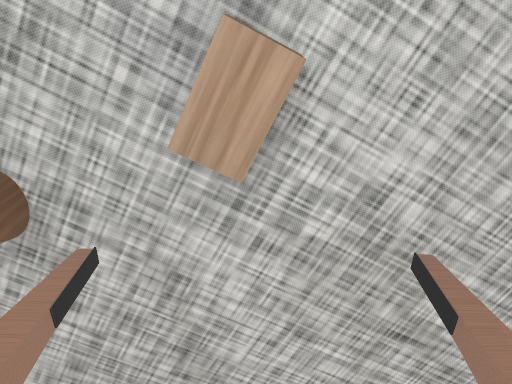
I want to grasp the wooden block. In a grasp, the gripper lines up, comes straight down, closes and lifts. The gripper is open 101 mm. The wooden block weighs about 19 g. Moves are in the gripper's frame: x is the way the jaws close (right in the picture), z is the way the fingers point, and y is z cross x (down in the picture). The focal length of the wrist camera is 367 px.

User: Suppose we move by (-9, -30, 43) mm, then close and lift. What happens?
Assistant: It's held firmly, and lifts cleanly.

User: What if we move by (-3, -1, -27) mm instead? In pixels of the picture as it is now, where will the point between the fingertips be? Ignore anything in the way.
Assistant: (242, 317)

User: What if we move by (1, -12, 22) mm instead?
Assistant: (259, 194)
